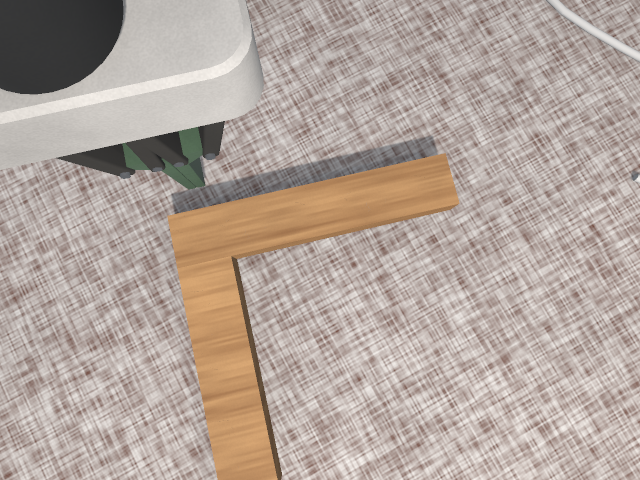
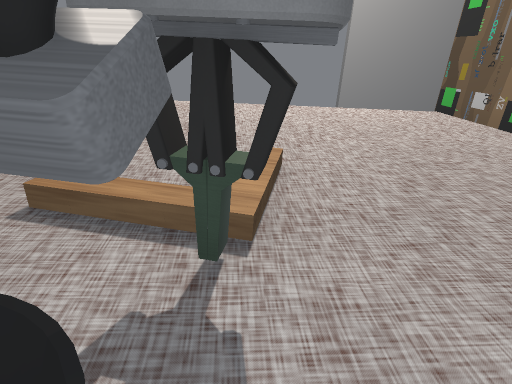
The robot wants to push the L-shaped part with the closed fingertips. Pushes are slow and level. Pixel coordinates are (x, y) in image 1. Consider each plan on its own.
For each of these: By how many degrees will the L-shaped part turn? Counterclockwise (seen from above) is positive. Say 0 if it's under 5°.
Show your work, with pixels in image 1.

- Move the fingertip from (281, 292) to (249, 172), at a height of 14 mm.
Center of mass: (278, 280)
The line of the push goes through the center of mass.
That leaves almost no lever to turn it.
Answer: 0

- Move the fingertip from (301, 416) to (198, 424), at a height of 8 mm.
Center of mass: (278, 280)
Looking along the push, its line passes 75 mm left of the center of mass.
Pushing on the left turns it clockwise.
Answer: -22

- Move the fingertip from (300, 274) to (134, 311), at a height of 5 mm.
Center of mass: (278, 280)
Looking along the push, its line passes 1 mm right of the center of mass.
That leaves almost no lever to turn it.
Answer: 0
